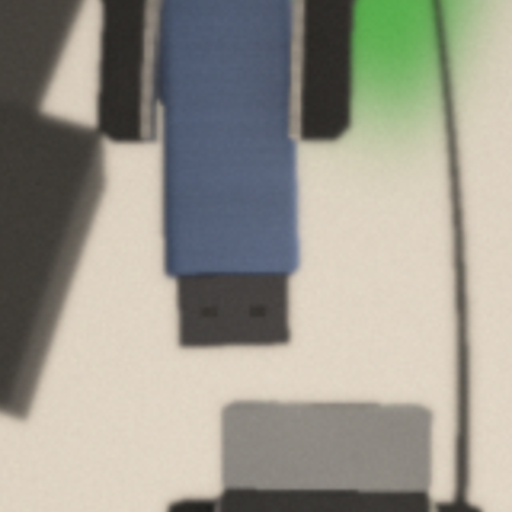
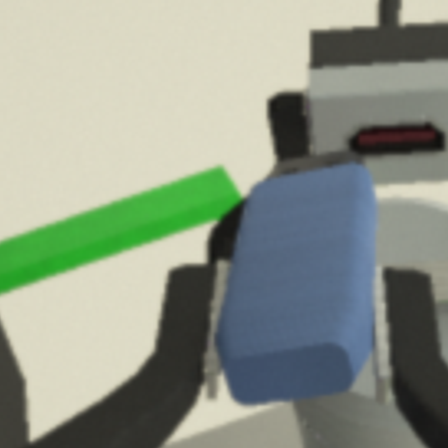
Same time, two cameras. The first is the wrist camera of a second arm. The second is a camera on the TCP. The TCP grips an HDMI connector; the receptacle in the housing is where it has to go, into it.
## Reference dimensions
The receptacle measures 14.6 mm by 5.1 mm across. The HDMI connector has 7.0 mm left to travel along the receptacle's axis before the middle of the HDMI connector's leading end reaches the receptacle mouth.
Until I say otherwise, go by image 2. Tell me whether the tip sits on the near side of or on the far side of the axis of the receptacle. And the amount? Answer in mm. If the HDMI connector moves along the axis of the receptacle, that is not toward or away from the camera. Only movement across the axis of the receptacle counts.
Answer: far side, 1 mm
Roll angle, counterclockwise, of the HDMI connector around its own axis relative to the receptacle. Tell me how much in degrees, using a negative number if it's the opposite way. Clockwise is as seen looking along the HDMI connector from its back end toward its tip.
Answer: 9
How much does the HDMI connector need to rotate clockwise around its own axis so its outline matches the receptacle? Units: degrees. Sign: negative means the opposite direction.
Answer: 9
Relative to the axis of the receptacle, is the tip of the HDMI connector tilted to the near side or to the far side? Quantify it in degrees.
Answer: far side, 3°
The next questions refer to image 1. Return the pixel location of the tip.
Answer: [233, 346]
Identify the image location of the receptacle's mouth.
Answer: [327, 403]
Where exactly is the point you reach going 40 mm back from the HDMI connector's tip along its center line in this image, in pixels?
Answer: [227, 42]
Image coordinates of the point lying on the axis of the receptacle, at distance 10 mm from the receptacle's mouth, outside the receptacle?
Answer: [328, 324]
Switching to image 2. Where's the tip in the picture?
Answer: [316, 168]
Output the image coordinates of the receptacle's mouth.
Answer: [397, 139]
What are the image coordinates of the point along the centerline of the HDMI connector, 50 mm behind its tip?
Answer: [288, 372]
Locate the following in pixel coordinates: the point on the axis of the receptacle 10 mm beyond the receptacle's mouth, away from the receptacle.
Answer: [400, 171]
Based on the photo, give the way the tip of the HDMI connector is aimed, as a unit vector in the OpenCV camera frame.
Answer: [0.07, -0.52, 0.85]
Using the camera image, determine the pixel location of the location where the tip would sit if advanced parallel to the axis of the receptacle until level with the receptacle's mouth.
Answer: [317, 145]
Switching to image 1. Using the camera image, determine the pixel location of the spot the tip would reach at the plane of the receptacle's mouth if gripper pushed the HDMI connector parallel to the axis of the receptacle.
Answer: [232, 402]
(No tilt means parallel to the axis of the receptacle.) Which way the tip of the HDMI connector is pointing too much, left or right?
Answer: It points too much to the right.
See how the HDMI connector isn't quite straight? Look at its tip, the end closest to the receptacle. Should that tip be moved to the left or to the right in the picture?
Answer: Left
